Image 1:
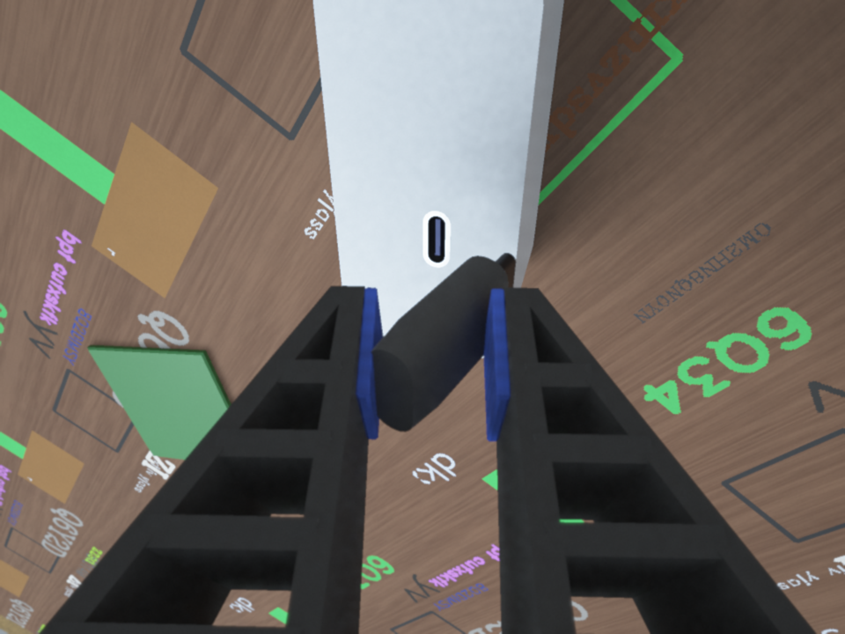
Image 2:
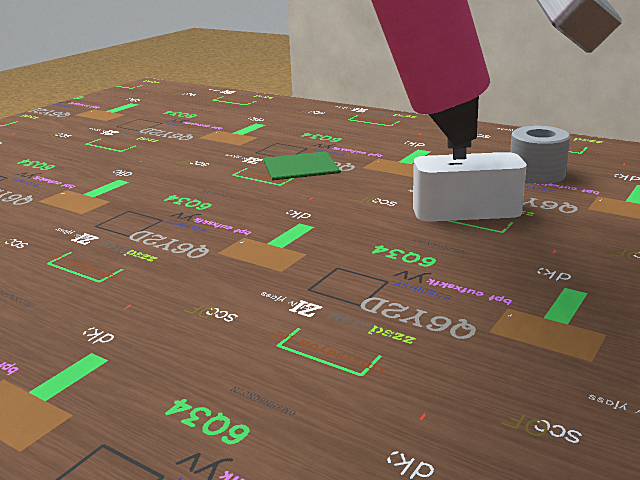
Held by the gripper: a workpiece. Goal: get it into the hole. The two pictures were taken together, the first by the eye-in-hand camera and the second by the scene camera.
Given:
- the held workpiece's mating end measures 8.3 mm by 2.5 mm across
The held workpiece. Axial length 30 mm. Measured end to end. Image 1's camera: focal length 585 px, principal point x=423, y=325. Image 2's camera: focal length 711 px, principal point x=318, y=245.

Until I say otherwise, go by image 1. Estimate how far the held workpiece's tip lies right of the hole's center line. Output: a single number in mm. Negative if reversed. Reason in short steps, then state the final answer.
Tip at x=507, y=276, hole at x=436, y=239
Gap along the axis ≈ 7.4 mm
Pushed straight in, it lands at x=515, y=252
Its miss has a component of 77.0 px right
Scale that way ≈ 6.13 px/mm
Offset = 77.0 / 6.13 = 12.6 mm
So: 12.6
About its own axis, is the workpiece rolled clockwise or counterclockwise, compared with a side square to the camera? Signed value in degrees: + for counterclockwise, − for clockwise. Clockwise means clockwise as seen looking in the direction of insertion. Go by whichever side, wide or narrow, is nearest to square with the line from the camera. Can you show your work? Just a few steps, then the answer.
Across its tip, its midline runs from x=500, y=273 to x=515, y=278
Square to the camera, that would run from x=501, y=270 to x=513, y=281
So it's rolled about 33° counterclockwise
So: 33
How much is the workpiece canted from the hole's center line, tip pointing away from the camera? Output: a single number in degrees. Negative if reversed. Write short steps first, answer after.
If it were straight, the workpiece would be seen about 32° from end-on
It's seen about 39° from end-on
Its tail end leans 39 - 32 = 7° farther from the camera, so its tip points closer to the camera
So: -7
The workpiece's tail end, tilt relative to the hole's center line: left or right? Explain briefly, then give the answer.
Tip at x=507, y=276
30 mm back along its center line: x=391, y=392
If it were straight, that would be at x=462, y=413
The difference has a component of 73.0 px left
At about 8.73 px/mm, that's 73.0 / 8.73 = 8.4 mm
Its tail end leans asin(8.4 / 30) = 16° that way, so its tip points right
So: left
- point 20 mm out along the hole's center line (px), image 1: x=398, y=306
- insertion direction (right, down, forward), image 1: [0.28, -0.58, 0.77]
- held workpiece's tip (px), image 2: x=459, y=159
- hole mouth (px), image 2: x=455, y=163
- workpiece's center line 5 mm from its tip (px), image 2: x=459, y=151
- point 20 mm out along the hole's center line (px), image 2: x=456, y=132
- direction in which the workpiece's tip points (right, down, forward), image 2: [0.05, 0.99, 0.15]
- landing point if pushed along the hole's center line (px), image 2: x=459, y=171
